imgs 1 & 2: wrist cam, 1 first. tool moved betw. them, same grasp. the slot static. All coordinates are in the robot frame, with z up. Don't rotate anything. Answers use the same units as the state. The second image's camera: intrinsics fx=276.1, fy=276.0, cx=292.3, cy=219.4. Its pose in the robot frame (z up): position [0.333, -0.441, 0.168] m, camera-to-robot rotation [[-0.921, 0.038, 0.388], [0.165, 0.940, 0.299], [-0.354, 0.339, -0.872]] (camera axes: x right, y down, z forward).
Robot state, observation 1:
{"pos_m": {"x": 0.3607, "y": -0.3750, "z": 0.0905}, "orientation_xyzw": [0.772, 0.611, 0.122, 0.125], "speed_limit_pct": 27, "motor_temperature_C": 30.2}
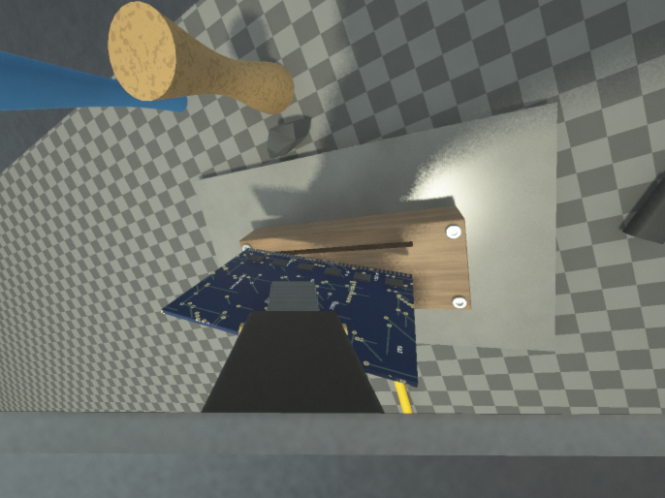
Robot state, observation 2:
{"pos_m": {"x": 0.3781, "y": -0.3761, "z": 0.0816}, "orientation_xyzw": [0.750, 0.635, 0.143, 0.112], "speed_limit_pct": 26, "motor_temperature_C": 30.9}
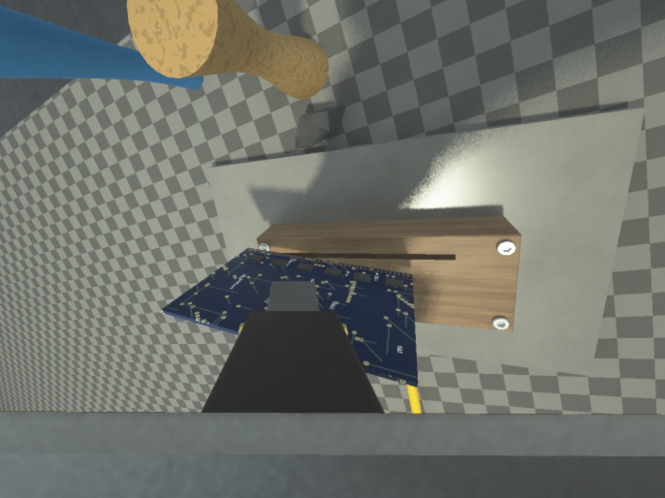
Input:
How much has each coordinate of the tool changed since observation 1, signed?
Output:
{"x": 0.0174, "y": -0.0011, "z": -0.0089}
